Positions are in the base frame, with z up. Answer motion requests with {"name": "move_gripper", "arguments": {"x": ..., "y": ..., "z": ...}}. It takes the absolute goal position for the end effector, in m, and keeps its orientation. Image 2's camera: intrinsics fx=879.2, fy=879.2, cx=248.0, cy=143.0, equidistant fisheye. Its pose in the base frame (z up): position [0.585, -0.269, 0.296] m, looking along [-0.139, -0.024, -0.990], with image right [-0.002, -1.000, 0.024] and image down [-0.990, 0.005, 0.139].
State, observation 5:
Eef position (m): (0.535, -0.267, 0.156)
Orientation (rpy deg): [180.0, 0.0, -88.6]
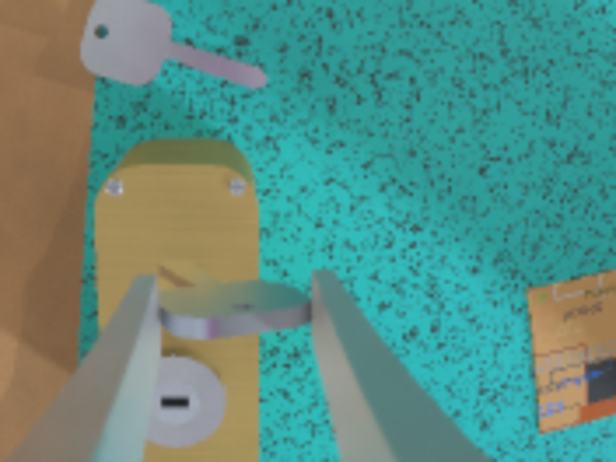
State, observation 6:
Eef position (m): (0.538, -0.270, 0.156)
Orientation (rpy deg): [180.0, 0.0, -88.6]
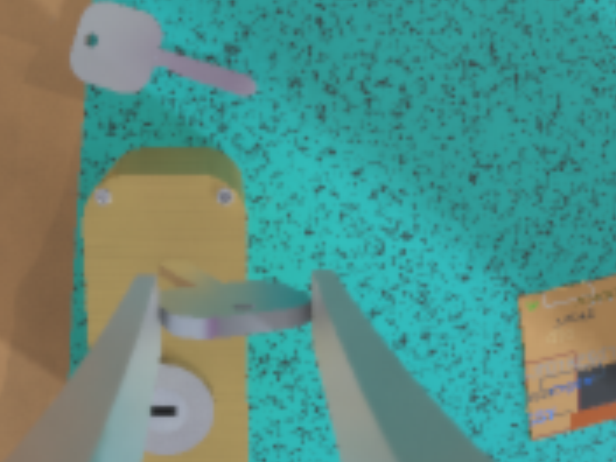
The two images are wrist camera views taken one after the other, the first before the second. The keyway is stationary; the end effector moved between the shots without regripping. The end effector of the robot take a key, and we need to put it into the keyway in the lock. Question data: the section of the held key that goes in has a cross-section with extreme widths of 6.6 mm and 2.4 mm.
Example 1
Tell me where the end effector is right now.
(0.538, -0.270, 0.156)
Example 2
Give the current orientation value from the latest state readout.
[180.0, 0.0, -88.6]
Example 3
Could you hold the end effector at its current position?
{"name": "move_gripper", "arguments": {"x": 0.538, "y": -0.270, "z": 0.156}}
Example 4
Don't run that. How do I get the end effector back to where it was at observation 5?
{"name": "move_gripper", "arguments": {"x": 0.535, "y": -0.267, "z": 0.156}}
